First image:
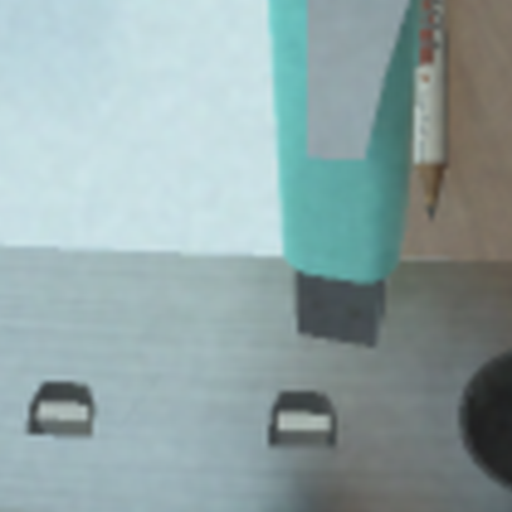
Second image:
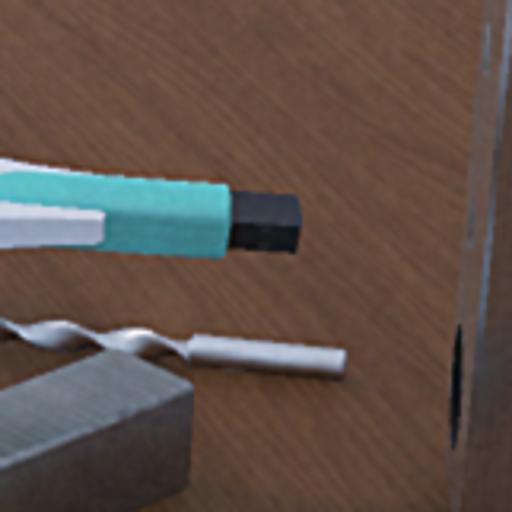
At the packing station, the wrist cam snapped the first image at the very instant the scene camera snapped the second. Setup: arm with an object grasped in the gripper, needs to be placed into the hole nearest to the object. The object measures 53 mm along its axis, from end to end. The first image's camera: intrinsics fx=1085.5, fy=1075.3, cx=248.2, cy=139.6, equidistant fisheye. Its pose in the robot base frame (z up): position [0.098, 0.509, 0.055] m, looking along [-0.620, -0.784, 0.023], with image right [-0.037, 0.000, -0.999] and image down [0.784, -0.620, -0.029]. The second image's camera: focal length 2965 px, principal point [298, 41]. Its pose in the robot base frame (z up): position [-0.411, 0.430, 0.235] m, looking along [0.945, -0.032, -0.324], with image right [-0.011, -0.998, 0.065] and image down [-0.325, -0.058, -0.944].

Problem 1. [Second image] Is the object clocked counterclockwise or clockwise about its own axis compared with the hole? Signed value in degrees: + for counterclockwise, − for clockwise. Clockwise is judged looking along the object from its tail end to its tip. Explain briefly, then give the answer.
Across its tip, its midline runs from [293, 246] to [301, 207]
Matched to the hole, that would run from [294, 249] to [300, 205]
So it's rolled about 13° clockwise
Answer: -13

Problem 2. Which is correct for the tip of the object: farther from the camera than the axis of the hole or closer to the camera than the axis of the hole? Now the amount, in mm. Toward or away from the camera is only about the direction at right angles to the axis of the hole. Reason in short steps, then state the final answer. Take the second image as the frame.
The second image: tip at [297, 227], hole at [471, 222]
The first image: tip at [344, 313], hole at [303, 419]
Let g be the gap along the axis, d the offset away from the second image's camera, and s the offset downward in the second image
s ≈ 2.5 mm
In the second image it looks 28.7 mm out along the axis: 1.0 g + 0.09 d = 28.7
In the first image it looks 11.1 mm out along the axis: 0.4 g - 0.81 d + 0.42 s = 11.1
Solving: g = 28.5 mm, d = 1.7 mm
Answer: farther, 1.7 mm

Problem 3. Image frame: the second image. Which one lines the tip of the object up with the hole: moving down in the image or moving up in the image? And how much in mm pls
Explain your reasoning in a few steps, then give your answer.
Tip at [297, 227], hole at [471, 222]
Gap along the axis ≈ 28.7 mm
Pushed straight in, it lands at [469, 237]
Its miss has a component of 14.8 px down in the image
Scale that way ≈ 6.04 px/mm
Offset = 14.8 / 6.04 = 2.5 mm
Answer: up, 2.5 mm

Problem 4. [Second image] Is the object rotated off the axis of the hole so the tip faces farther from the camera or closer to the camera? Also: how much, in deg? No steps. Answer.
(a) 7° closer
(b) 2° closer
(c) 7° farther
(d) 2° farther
c

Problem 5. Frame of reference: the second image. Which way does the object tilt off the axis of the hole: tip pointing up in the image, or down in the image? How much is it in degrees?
down, 1°

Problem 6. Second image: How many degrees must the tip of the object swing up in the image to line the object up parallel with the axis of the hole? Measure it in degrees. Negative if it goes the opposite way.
1
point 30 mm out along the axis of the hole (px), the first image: [315, 301]
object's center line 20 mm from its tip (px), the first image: [345, 181]
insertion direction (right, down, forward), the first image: [0.00, 0.62, 0.78]
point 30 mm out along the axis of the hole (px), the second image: [290, 212]
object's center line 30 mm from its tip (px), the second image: [117, 214]
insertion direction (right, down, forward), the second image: [1.00, 0.06, 0.03]
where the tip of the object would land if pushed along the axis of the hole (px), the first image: [326, 424]
